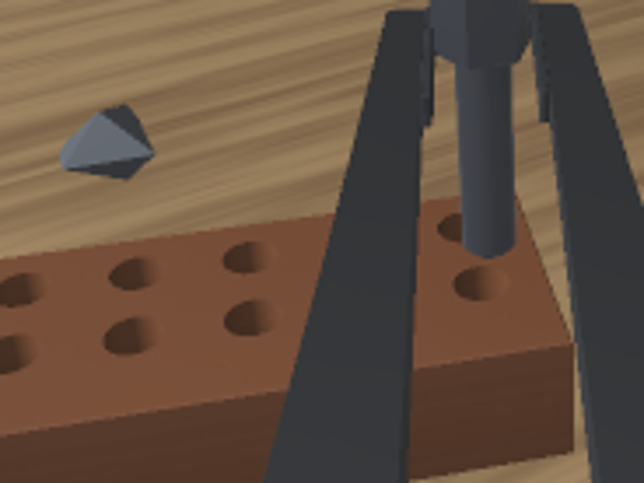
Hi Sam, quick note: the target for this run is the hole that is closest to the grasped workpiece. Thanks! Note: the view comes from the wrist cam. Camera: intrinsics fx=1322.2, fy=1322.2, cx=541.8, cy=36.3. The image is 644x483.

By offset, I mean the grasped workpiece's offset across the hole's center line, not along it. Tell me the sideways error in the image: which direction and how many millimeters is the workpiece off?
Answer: Right, 1.5 mm
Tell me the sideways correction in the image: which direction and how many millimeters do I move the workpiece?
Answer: Left, 1.5 mm
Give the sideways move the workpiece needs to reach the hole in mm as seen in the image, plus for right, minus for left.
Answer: -1.5 mm
